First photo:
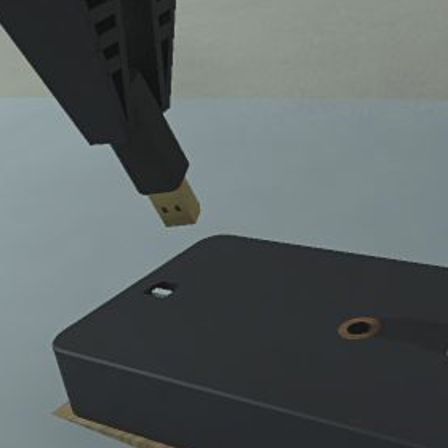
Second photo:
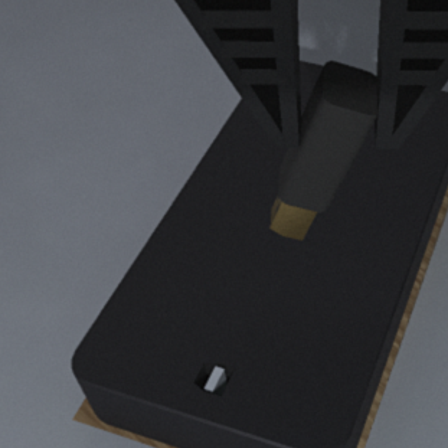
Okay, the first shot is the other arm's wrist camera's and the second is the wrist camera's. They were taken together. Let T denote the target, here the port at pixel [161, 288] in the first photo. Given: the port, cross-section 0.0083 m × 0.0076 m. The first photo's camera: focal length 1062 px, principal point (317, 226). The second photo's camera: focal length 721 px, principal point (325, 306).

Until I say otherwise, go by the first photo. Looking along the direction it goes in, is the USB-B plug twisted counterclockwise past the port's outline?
Yes.

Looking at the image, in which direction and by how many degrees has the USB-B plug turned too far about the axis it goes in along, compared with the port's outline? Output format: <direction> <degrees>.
counterclockwise 18

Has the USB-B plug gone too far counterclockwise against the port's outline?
Yes

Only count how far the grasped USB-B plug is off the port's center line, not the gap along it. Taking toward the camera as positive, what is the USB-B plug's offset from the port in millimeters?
25.7 mm

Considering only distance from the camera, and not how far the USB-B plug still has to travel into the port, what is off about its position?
It is too close to the camera

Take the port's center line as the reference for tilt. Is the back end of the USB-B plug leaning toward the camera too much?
Yes

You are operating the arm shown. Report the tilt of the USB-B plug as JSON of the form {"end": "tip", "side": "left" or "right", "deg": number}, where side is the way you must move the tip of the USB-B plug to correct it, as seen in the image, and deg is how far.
{"end": "tip", "side": "left", "deg": 13}

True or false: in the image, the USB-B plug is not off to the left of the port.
True
